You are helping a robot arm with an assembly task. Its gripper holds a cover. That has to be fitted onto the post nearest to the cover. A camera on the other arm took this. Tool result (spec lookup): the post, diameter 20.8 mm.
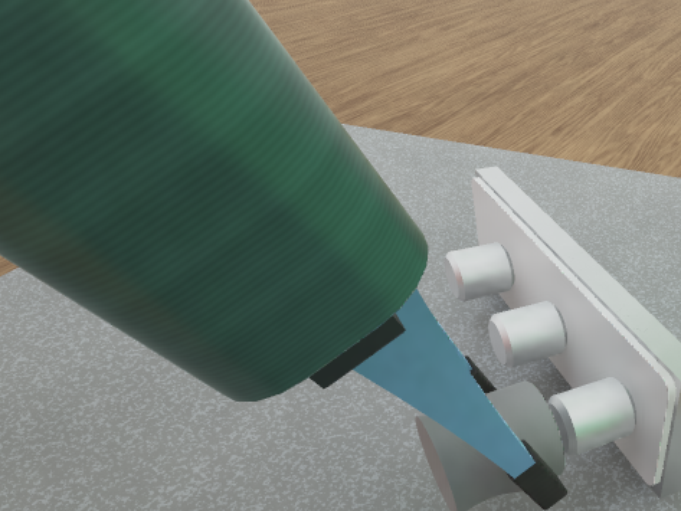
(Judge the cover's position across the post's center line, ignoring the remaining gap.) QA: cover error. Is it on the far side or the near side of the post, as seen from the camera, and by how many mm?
Near side, 5.5 mm

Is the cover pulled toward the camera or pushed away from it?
pulled

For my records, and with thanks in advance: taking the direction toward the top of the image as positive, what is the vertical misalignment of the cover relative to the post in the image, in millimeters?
+1.5 mm

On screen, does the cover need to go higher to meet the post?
No
